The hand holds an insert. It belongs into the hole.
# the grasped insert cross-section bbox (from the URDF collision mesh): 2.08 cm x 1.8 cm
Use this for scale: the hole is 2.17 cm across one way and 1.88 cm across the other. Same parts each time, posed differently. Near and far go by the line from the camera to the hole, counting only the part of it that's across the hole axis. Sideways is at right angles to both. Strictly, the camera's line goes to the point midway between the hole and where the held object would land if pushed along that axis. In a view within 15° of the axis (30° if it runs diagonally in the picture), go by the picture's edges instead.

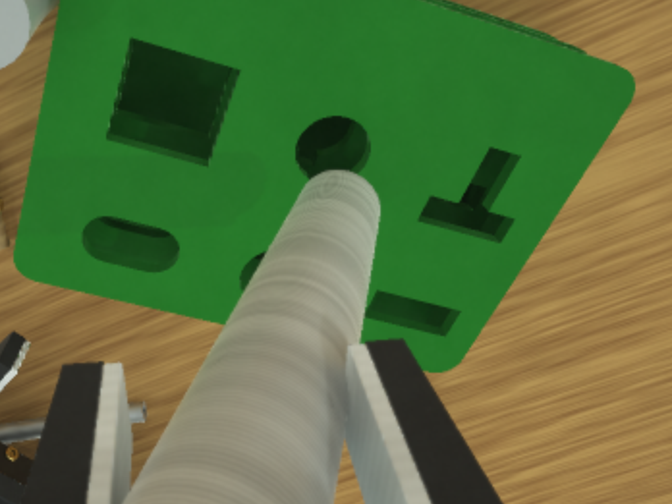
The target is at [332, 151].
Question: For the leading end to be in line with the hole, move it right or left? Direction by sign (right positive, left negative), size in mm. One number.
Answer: +4
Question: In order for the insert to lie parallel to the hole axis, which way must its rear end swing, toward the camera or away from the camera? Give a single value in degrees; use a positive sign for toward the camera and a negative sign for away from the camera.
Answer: -16.6
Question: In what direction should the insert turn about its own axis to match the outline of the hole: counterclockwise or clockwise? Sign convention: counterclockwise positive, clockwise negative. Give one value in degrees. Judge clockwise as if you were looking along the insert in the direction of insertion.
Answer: -6.1

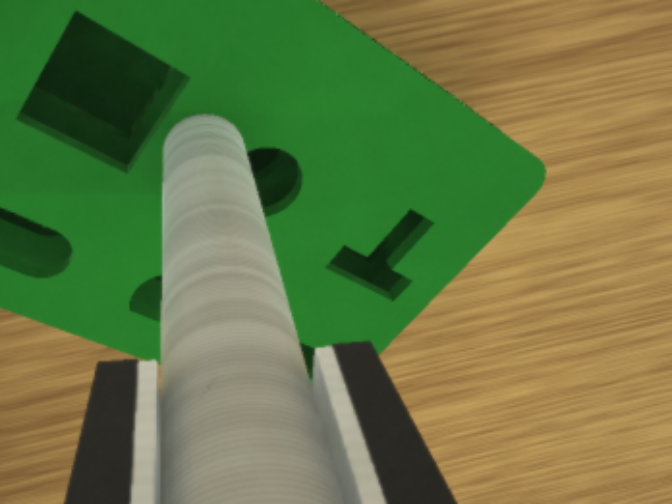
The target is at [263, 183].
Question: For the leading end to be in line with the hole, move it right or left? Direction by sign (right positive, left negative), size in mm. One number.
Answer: +10
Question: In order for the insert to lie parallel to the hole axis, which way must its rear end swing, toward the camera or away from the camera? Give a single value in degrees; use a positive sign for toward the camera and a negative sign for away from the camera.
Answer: -1.3
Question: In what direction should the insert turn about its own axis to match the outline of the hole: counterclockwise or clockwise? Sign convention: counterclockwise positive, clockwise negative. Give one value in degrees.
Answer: -12.0

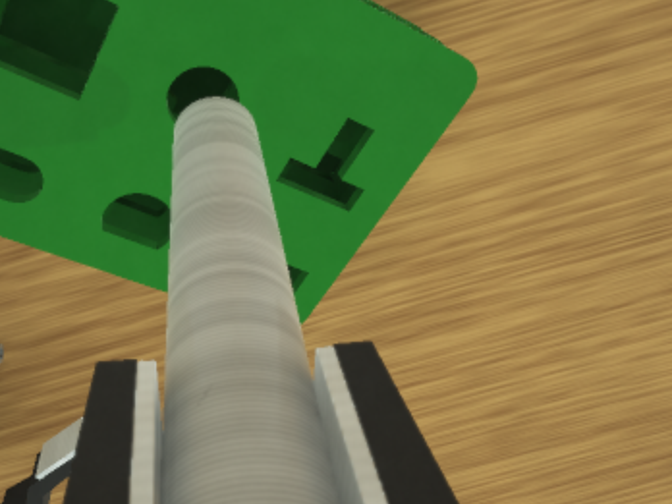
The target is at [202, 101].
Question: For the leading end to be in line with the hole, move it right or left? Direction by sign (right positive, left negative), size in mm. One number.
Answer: -2
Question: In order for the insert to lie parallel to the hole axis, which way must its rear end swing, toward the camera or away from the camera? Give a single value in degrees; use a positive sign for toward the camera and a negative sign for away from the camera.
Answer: +3.4
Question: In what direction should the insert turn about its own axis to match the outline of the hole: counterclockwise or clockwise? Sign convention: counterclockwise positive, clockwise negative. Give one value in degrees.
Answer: -8.9

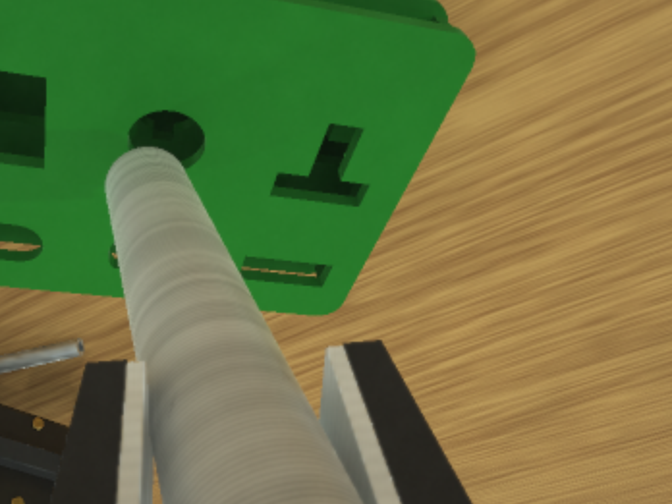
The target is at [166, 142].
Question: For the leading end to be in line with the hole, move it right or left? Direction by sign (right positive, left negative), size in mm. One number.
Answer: +4
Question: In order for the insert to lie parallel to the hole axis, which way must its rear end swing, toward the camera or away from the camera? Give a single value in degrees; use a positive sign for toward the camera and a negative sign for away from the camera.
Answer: -18.8
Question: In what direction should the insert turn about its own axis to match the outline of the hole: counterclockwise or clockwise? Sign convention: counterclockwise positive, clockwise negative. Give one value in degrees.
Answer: -12.2
